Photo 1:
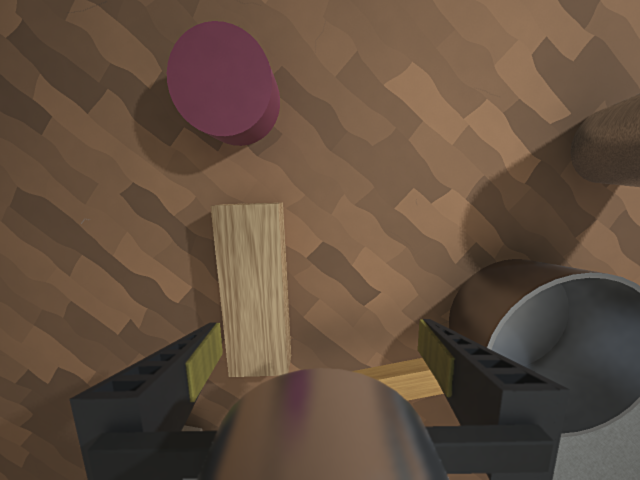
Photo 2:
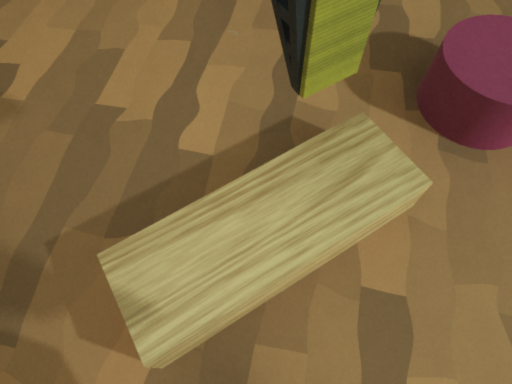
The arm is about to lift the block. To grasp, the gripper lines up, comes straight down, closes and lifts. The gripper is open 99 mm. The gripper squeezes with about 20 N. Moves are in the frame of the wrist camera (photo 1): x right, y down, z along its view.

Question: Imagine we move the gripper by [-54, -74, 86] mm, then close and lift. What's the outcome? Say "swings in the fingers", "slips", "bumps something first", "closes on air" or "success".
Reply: success

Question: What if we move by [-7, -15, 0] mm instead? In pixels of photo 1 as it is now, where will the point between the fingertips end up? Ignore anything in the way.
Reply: [305, 307]

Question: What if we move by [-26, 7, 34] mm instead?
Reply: [278, 327]
